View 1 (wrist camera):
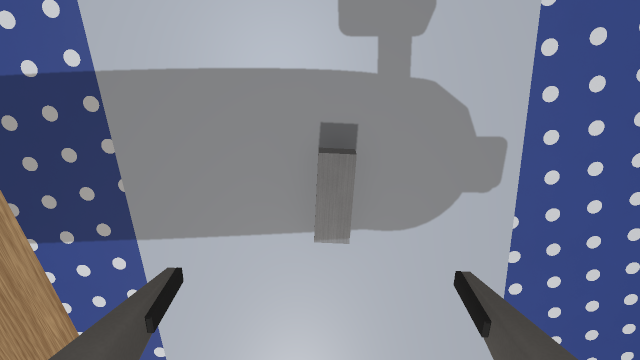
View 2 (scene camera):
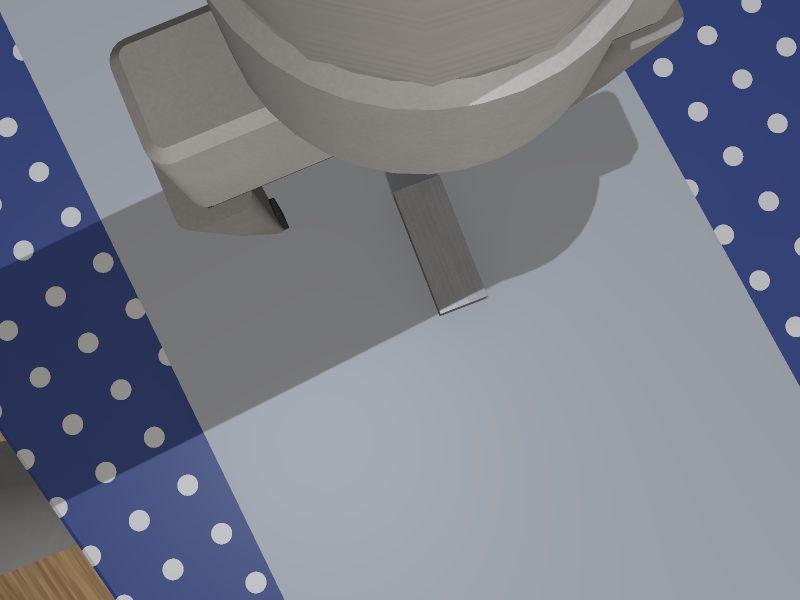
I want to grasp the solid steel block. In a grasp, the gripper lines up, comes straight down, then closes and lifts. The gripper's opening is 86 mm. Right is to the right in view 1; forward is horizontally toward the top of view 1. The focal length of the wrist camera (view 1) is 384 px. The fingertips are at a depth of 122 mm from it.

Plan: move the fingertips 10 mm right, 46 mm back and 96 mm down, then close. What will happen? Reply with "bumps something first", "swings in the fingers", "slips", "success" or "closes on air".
closes on air
